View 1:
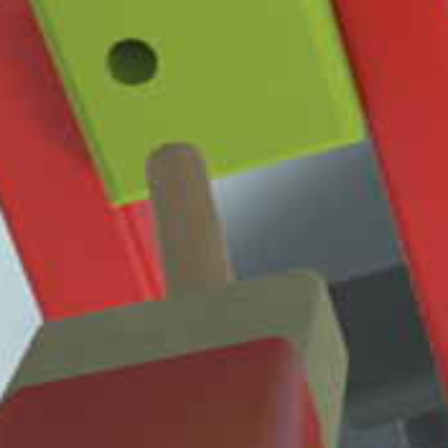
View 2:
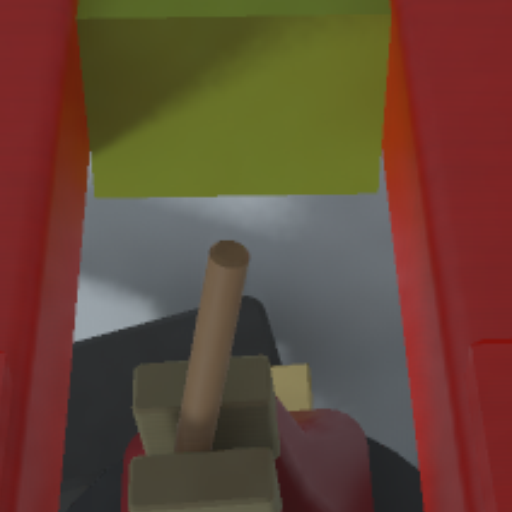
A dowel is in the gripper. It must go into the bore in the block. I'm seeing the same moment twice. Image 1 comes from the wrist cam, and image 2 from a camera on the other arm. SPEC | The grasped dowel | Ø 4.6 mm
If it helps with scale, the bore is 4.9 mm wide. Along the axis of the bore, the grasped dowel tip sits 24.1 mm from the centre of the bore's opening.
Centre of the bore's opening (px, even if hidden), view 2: (290, 96)
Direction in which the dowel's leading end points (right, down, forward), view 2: [0.15, -0.86, -0.48]
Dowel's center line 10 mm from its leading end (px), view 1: (190, 241)
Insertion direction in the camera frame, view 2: [0.00, -0.80, -0.60]
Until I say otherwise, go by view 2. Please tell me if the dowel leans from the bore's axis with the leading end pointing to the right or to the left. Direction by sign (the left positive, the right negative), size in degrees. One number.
-9
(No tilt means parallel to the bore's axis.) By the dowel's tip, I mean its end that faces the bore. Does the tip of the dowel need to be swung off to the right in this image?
No.
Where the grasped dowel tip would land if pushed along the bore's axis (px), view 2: (227, 91)
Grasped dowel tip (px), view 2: (230, 250)
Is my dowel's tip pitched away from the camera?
Yes.
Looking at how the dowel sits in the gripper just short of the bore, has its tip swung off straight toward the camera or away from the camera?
Its tip has swung 8° away from the camera.
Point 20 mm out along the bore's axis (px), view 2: (288, 230)
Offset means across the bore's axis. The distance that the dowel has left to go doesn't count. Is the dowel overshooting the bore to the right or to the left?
left
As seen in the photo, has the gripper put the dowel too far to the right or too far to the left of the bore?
It has put it too far to the left.
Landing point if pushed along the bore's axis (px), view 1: (195, 37)
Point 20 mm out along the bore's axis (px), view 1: (104, 167)
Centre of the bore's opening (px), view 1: (131, 62)
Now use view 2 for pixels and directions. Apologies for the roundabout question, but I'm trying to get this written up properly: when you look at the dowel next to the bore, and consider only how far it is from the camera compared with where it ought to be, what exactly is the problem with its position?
It's too far from the camera
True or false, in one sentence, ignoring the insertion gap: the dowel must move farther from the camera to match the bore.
False, it must not move farther from the camera.
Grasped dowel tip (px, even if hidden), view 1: (174, 163)
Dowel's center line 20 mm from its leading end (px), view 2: (206, 378)
